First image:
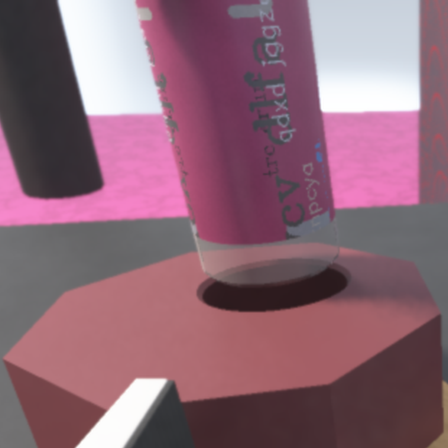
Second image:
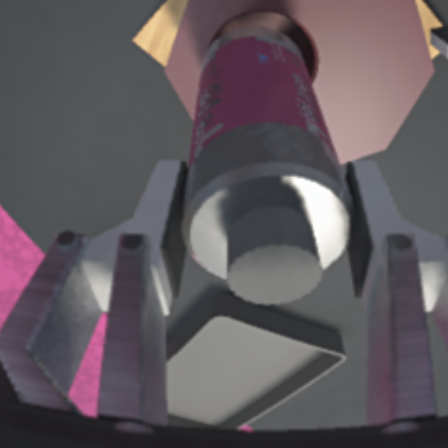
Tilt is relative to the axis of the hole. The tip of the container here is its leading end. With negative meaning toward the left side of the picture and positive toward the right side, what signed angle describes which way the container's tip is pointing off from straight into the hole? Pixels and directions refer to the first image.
+2°
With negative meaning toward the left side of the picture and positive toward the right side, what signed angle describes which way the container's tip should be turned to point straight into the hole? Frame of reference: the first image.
-2°
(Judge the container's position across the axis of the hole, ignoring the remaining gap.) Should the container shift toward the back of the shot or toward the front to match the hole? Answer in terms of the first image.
Toward the front
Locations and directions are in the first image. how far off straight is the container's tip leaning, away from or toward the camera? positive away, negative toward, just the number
+4°
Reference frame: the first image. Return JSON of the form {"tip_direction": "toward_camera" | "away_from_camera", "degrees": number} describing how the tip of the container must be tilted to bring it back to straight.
{"tip_direction": "toward_camera", "degrees": 4}
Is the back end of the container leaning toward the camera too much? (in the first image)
Yes
